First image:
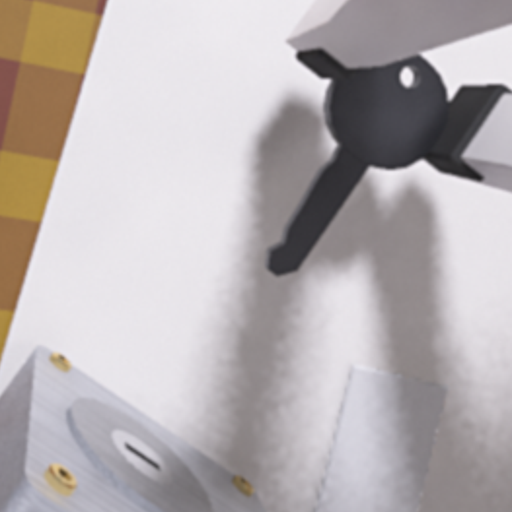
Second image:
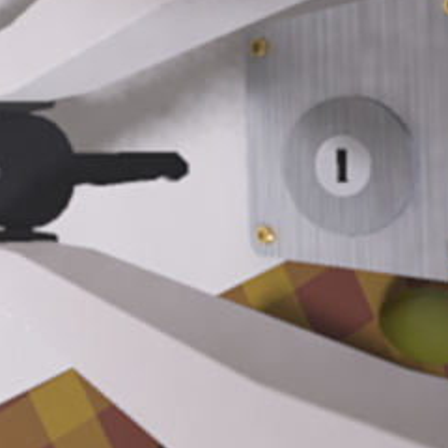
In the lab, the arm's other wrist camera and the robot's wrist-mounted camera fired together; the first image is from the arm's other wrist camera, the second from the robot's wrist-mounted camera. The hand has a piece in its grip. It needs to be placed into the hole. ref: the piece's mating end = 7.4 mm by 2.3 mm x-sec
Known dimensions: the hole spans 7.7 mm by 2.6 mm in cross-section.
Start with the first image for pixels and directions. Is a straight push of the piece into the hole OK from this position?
Yes. It's lined up and straight, so guide it straight in.
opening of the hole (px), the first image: (142, 456)
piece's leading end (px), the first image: (270, 272)
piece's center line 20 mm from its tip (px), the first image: (332, 183)
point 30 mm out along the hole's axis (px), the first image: (241, 313)
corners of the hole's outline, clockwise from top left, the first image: (124, 441), (158, 464), (160, 471), (125, 448)
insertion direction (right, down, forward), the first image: [-0.59, 0.80, -0.14]
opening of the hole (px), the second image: (342, 165)
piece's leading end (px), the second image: (185, 168)
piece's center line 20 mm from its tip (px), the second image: (99, 170)
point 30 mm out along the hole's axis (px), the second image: (223, 167)
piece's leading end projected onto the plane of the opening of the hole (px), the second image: (341, 165)
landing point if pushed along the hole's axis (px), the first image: (142, 456)
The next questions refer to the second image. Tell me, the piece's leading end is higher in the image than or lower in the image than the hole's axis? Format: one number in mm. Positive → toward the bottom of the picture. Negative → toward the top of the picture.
0
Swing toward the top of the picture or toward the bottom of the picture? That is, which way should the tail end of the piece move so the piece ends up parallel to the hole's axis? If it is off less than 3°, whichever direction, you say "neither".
neither
